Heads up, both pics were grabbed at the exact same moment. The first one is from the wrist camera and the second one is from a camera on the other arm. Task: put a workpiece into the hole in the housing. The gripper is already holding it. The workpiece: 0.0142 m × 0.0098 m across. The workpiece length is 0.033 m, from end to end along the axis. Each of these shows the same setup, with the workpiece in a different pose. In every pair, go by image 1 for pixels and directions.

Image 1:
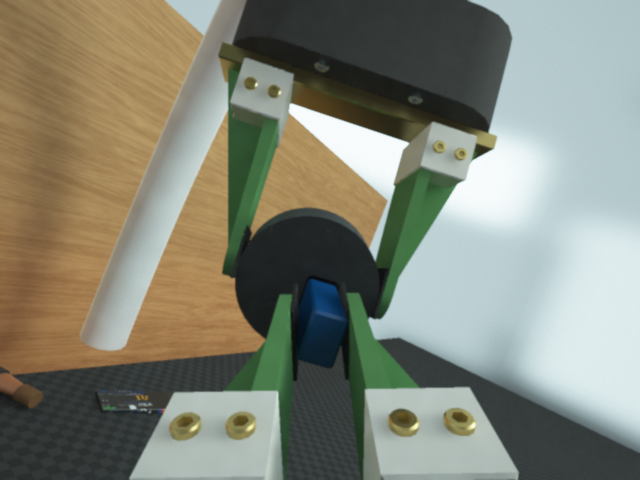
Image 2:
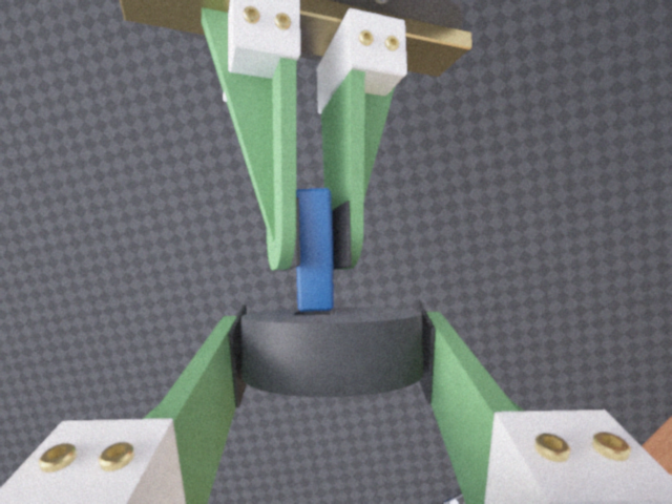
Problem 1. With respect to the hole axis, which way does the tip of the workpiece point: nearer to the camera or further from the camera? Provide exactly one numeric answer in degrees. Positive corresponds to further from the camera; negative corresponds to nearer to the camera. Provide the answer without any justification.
+6.1

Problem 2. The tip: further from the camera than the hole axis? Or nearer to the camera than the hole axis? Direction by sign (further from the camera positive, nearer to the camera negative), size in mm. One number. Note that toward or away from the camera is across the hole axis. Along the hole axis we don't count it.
-0.2

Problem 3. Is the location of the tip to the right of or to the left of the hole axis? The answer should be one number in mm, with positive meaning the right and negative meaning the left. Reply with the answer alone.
-0.6

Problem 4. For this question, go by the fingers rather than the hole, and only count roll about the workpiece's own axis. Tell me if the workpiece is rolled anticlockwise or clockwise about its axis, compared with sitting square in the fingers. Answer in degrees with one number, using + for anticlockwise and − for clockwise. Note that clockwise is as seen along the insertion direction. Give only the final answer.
-19.4

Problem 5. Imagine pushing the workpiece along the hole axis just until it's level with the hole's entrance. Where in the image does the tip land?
(315, 299)

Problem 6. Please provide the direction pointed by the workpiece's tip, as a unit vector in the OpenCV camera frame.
[-0.05, -0.15, 0.99]

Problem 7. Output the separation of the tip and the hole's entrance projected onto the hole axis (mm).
1.7 mm

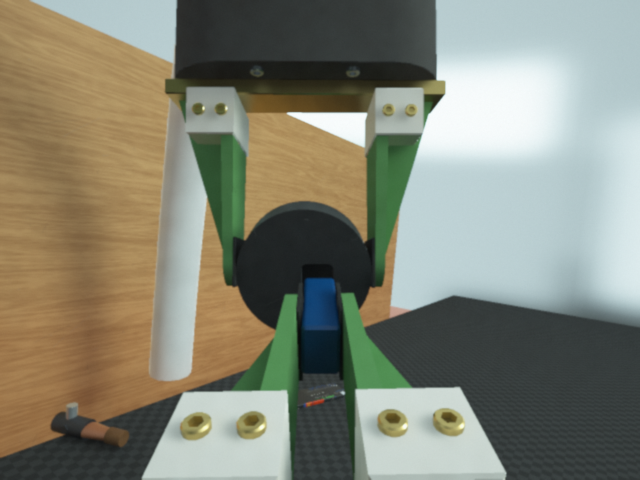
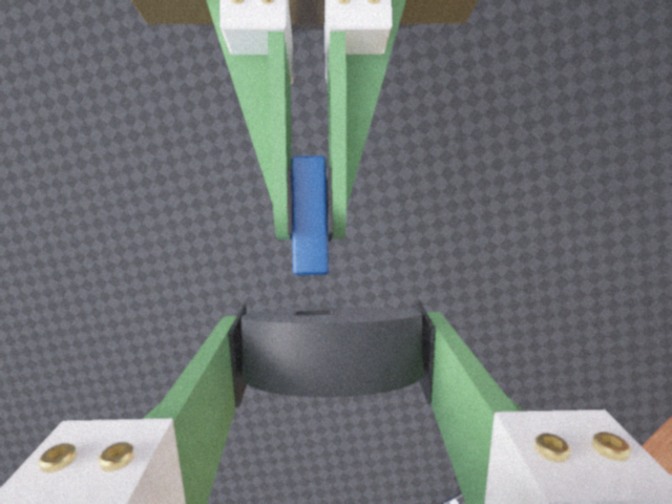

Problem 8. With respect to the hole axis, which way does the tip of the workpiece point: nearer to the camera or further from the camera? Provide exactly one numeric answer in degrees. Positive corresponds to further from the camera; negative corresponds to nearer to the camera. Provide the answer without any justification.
-0.1

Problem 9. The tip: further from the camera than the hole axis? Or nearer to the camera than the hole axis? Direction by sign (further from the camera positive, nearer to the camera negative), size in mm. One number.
0.0

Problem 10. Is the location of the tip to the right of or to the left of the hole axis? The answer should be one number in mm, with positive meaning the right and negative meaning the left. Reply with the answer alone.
+0.7

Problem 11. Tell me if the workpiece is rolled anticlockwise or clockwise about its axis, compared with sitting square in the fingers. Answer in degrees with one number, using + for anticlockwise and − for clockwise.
-1.6

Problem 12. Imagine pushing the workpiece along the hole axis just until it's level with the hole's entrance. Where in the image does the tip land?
(318, 284)

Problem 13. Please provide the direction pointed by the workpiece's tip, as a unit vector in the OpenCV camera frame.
[0.00, -0.29, 0.96]

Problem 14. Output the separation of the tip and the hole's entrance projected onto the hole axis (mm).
10.8 mm

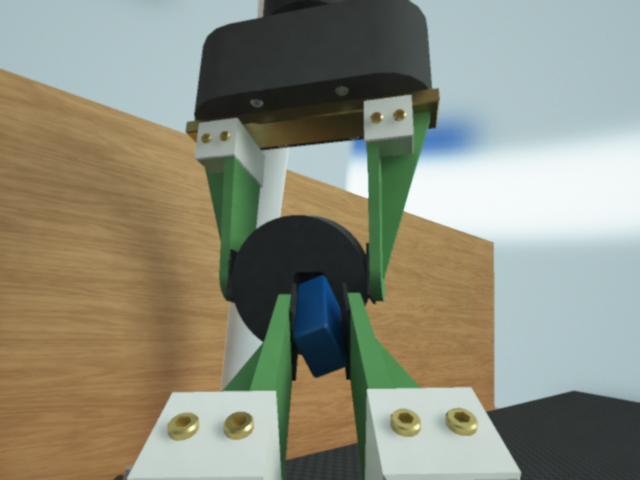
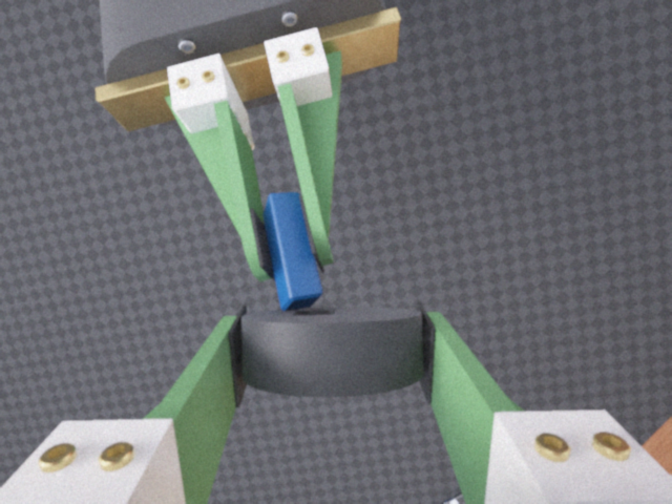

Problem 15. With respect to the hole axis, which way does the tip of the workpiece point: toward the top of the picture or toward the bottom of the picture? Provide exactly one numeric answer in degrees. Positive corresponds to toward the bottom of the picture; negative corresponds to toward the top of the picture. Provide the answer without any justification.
-13.8

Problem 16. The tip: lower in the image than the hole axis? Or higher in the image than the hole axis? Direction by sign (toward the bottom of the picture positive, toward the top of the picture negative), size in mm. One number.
0.0

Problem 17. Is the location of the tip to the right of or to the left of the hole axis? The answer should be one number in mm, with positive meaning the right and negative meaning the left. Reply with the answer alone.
+3.8

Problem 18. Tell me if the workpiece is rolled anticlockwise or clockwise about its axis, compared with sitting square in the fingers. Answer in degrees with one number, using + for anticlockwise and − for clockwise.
+22.9

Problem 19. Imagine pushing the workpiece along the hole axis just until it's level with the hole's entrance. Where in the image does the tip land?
(320, 295)

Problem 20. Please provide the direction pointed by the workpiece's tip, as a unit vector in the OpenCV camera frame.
[0.00, -0.30, 0.95]

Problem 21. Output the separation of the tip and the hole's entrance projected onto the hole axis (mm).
2.5 mm

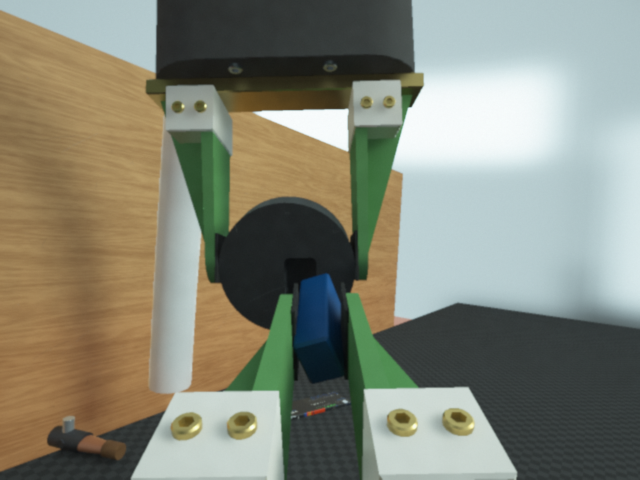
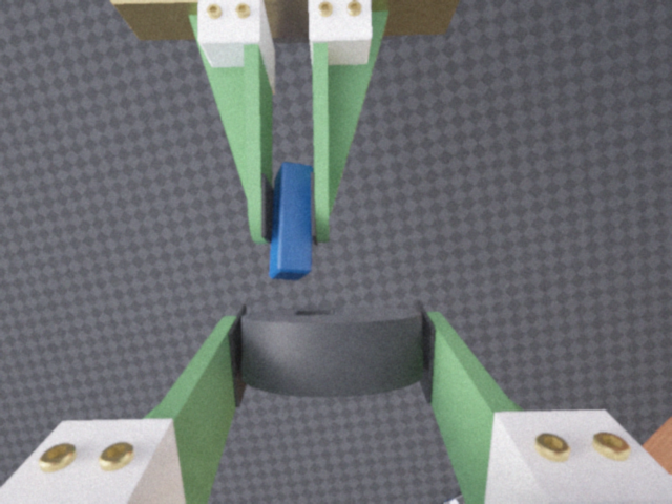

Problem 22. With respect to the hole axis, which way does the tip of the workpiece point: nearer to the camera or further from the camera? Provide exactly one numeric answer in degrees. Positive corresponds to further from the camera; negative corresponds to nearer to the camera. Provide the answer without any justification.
-10.7

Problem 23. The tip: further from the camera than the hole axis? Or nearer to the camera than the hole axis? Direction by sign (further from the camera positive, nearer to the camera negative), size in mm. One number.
+0.8

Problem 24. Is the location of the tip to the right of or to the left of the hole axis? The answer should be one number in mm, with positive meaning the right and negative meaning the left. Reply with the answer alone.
+7.4

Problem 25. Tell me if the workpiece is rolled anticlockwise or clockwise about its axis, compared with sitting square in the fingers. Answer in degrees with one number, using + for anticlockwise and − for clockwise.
+18.7

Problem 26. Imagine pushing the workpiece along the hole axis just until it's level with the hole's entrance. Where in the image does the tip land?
(320, 282)

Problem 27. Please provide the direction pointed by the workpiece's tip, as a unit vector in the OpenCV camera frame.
[0.03, -0.43, 0.90]

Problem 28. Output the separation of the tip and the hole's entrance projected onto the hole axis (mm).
10.6 mm

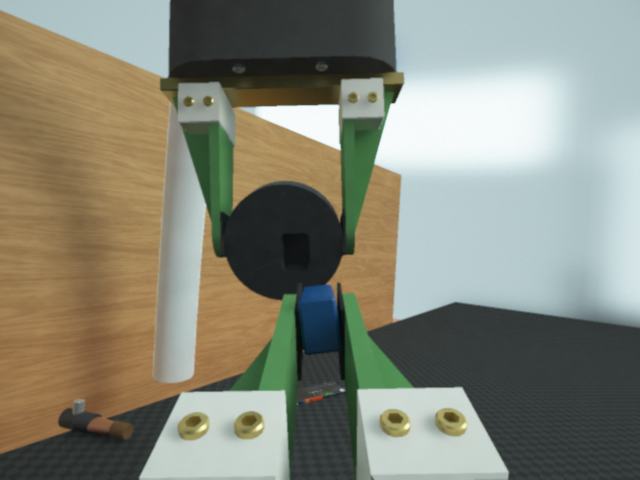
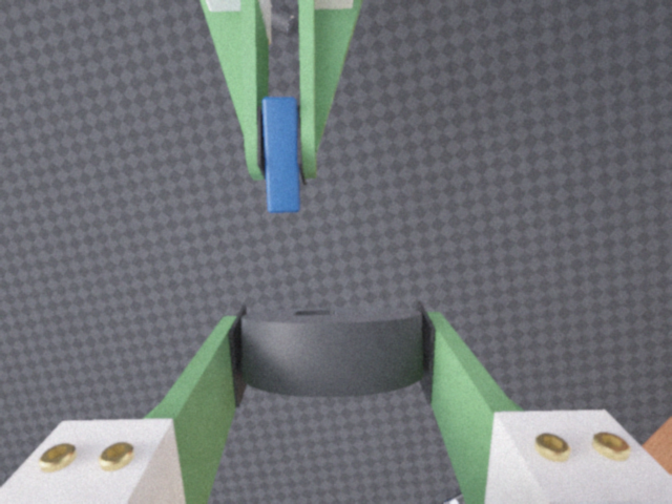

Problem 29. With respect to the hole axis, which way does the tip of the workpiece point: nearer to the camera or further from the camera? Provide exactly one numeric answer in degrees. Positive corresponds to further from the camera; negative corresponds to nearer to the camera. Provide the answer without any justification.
+14.8

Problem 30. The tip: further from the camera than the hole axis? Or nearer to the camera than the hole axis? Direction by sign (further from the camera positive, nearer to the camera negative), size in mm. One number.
+9.4

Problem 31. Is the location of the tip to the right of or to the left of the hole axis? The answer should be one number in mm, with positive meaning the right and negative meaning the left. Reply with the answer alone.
+10.5

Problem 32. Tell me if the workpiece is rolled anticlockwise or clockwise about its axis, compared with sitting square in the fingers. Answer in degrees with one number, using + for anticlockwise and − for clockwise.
+5.5

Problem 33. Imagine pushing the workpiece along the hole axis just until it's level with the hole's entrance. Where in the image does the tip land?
(319, 275)

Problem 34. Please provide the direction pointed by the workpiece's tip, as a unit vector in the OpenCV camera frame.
[0.01, 0.01, 1.00]

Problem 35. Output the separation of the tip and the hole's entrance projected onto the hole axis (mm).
31.5 mm
